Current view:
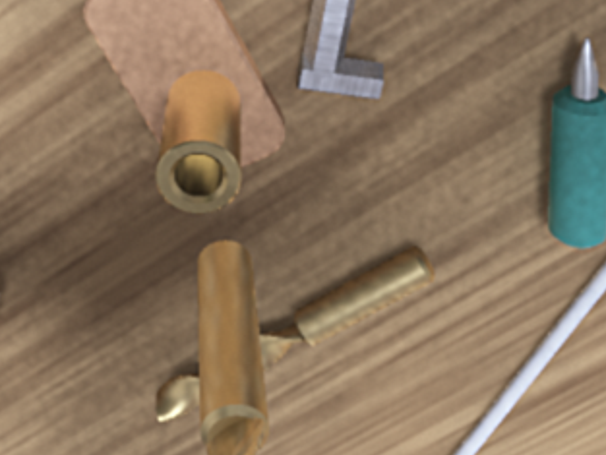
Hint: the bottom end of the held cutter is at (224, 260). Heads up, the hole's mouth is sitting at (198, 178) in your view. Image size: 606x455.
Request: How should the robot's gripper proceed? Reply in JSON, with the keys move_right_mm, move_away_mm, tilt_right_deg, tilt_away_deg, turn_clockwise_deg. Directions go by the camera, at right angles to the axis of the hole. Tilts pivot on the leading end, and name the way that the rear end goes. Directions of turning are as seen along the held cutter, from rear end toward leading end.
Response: {"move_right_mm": -5.5, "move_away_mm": 0.7, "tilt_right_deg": -3, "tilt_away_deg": 0, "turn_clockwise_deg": 0}
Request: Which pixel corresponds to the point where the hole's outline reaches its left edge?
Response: (173, 177)
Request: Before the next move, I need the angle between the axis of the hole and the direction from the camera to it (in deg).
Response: 33
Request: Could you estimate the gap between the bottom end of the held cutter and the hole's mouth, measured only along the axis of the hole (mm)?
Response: 26
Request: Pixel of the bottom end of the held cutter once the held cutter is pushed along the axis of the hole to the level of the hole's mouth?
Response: (226, 176)
